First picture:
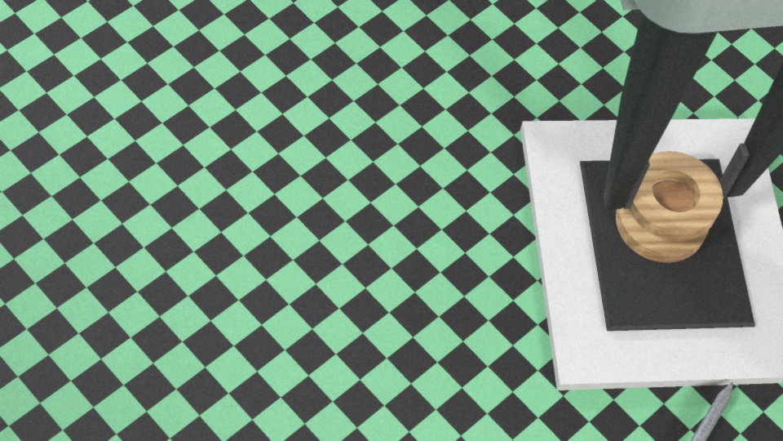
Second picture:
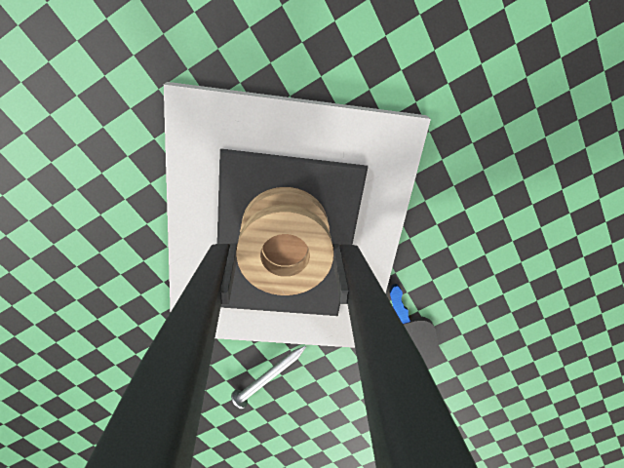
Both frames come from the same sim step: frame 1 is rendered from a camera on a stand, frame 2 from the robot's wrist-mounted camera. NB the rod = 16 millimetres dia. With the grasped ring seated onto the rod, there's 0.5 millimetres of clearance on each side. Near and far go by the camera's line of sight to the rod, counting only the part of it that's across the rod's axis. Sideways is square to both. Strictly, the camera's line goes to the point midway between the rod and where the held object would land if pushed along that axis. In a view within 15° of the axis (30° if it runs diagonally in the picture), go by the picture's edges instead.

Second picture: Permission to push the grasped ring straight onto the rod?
Yes. It's lined up and straight, so push it straight on.
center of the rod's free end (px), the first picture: (671, 201)
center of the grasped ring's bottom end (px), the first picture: (671, 200)
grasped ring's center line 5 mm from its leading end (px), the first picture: (675, 193)
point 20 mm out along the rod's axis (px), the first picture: (686, 171)
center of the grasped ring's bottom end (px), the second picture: (285, 246)
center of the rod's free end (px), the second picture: (285, 246)
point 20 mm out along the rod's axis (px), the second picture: (284, 277)
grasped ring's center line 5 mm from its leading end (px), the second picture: (285, 253)
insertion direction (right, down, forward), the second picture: [-0.06, -0.50, 0.86]
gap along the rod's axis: 0 mm
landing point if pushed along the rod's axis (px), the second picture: (285, 246)
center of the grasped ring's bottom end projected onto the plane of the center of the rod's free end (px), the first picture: (671, 200)
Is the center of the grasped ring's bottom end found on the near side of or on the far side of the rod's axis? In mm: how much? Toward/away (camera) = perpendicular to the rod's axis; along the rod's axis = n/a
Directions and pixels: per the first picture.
0 mm
